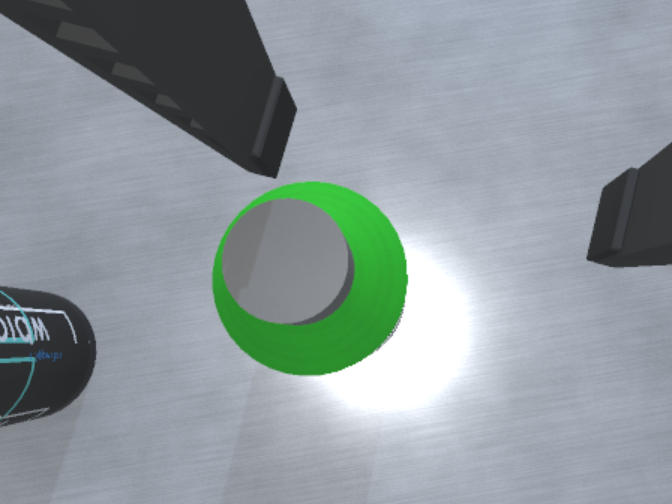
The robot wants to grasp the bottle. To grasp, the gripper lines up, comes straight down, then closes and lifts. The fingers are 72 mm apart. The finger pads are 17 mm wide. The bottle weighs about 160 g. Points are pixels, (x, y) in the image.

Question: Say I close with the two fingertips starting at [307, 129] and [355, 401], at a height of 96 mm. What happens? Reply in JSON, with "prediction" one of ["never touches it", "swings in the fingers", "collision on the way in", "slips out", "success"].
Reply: {"prediction": "success"}
